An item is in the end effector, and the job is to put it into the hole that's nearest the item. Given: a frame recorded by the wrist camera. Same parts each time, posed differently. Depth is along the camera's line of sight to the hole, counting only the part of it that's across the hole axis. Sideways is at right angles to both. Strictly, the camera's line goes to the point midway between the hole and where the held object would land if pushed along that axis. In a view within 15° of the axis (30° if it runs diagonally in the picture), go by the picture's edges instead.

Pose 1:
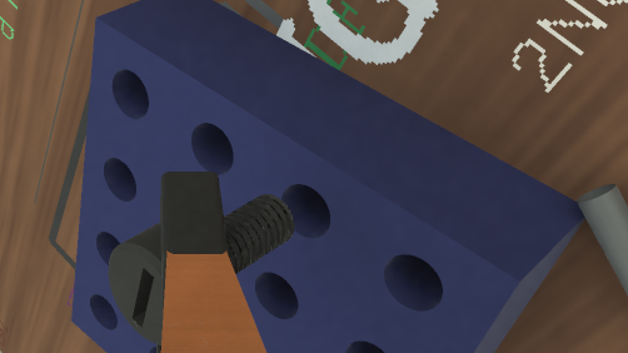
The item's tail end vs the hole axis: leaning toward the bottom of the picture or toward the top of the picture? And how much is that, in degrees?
Up, 2°
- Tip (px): (274, 217)
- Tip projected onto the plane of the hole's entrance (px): (313, 191)

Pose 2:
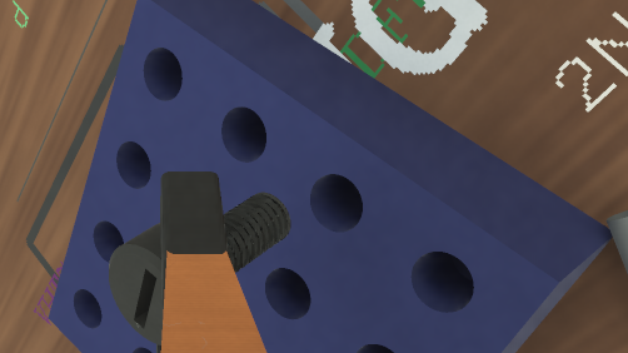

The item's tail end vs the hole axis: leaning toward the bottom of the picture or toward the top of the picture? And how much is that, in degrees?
Down, 7°
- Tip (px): (270, 215)
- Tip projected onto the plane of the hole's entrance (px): (317, 194)

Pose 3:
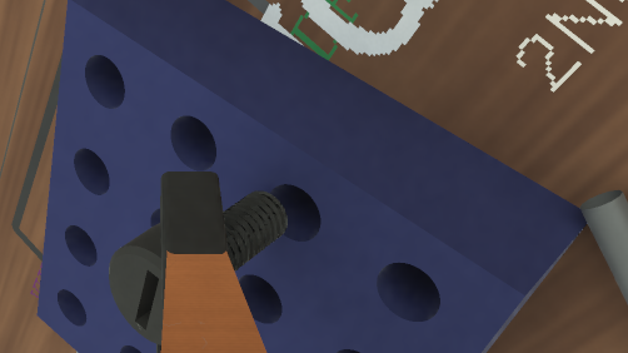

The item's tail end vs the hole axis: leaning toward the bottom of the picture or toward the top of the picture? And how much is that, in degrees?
0°
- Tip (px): (266, 213)
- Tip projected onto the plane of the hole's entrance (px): (275, 207)

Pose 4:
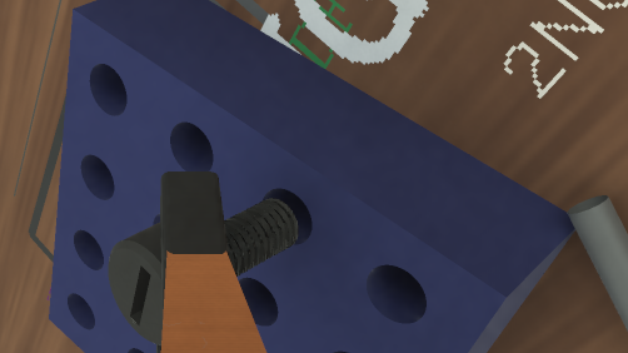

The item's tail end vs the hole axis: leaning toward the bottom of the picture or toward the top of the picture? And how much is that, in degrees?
Up, 5°
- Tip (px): (279, 222)
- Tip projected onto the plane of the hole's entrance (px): (294, 211)

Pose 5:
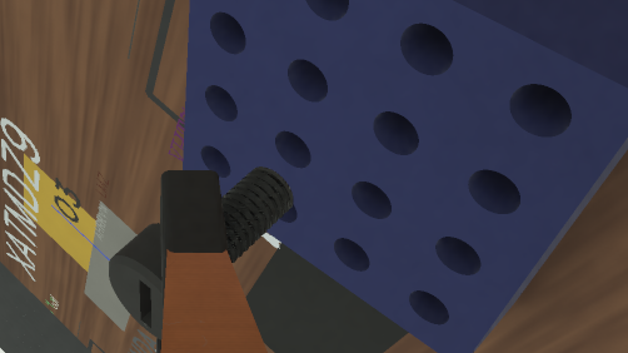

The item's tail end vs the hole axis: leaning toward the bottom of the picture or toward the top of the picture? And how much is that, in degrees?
0°
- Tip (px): (272, 188)
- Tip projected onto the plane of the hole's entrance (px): (423, 48)

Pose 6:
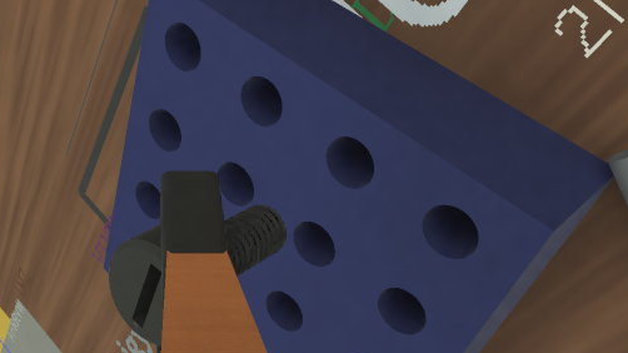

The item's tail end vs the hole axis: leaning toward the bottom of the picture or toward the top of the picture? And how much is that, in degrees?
Up, 2°
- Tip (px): (265, 228)
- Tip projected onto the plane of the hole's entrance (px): (358, 167)

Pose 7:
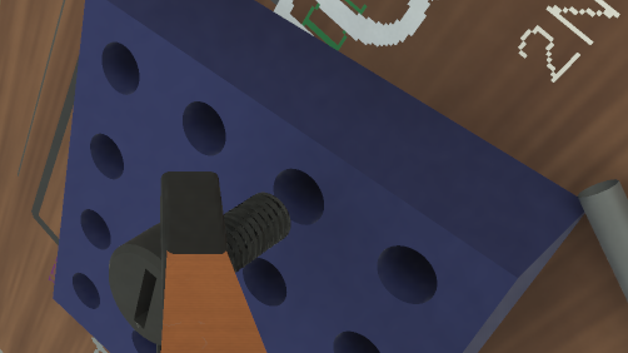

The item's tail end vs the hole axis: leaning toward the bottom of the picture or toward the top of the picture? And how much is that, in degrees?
0°
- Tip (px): (270, 215)
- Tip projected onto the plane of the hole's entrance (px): (298, 197)

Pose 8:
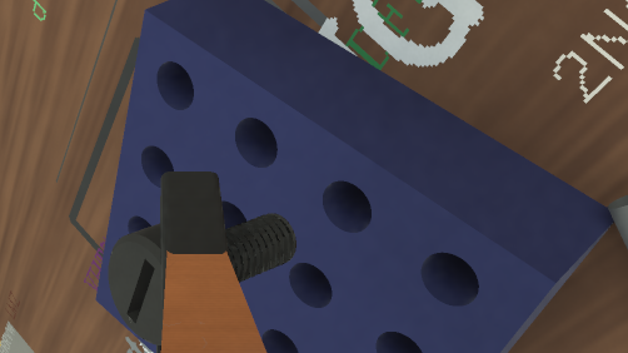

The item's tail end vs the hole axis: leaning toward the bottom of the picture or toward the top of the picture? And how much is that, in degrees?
Up, 10°
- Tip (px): (277, 238)
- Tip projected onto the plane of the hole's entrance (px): (350, 186)
